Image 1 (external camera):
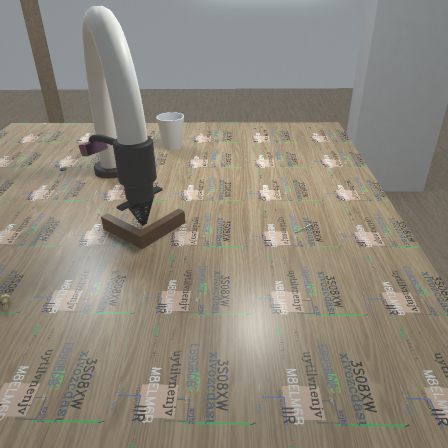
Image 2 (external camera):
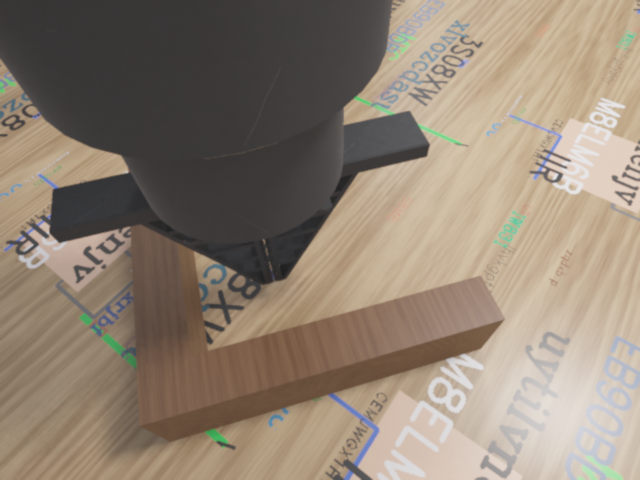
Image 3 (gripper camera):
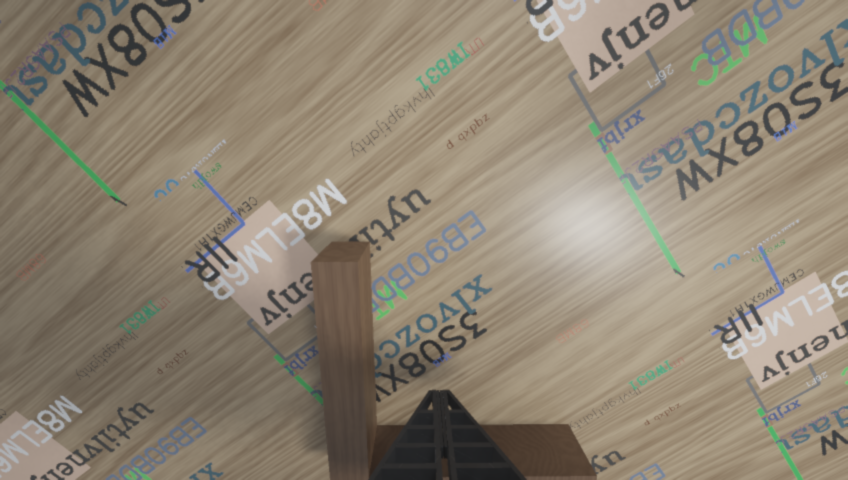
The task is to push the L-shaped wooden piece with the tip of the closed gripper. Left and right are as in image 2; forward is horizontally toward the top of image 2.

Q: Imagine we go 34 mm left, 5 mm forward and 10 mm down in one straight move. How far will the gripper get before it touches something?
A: About 21 mm
